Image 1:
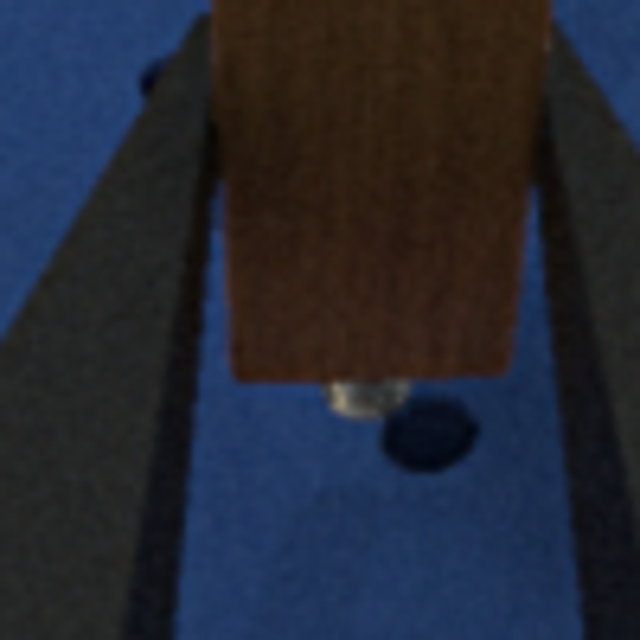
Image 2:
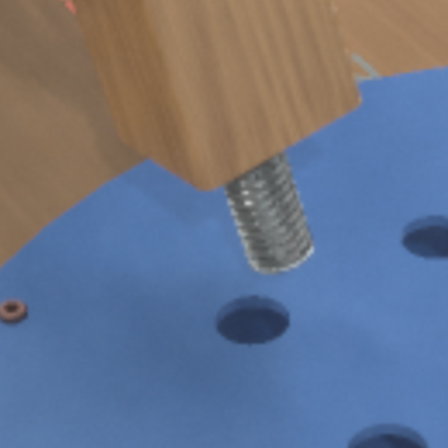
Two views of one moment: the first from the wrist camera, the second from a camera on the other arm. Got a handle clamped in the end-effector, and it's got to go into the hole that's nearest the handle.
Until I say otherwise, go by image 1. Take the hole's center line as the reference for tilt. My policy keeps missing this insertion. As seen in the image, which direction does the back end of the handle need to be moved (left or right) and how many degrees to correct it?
Left, 7 degrees
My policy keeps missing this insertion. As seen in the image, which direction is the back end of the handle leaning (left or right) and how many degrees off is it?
Right, 7 degrees
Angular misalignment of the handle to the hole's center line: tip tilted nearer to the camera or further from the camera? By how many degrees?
13° further
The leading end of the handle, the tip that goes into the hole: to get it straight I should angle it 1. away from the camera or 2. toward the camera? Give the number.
2
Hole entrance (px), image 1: (428, 432)
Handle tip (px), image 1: (366, 380)
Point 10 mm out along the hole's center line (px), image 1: (417, 369)
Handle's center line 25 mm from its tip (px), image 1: (370, 244)
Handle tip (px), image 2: (281, 255)
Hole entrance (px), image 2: (252, 319)
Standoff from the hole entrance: 9.2 mm
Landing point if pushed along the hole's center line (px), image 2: (284, 305)
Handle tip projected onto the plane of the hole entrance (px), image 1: (377, 438)
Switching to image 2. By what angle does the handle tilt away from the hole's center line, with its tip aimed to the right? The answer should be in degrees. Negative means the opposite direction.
13
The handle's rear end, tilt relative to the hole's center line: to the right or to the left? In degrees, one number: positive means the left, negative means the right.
13
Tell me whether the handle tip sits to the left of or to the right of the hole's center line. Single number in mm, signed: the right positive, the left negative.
4.7
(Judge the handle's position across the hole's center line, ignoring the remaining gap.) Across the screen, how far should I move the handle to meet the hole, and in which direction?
4.7 mm to the left
